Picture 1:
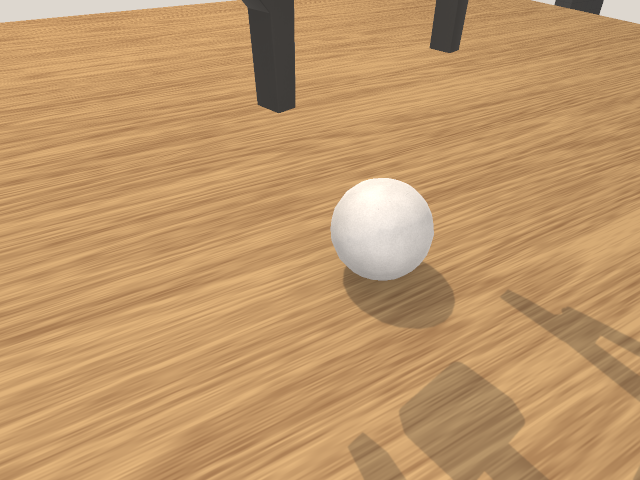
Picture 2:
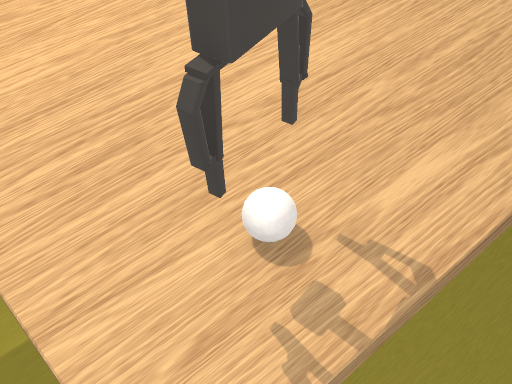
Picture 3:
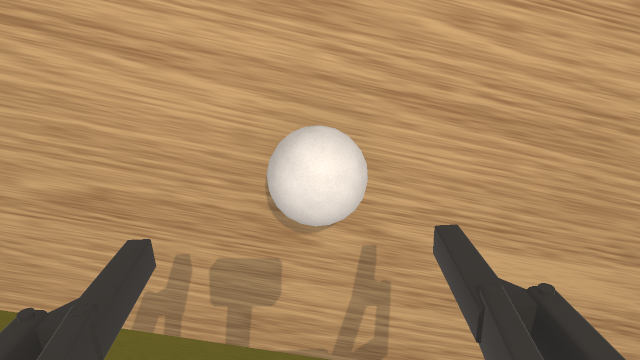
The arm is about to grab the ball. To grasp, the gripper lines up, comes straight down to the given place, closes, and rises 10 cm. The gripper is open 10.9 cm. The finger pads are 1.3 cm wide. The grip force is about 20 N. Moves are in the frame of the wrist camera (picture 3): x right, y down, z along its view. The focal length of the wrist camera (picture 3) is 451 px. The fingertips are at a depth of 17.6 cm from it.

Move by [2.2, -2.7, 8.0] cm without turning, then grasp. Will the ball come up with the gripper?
Yes.
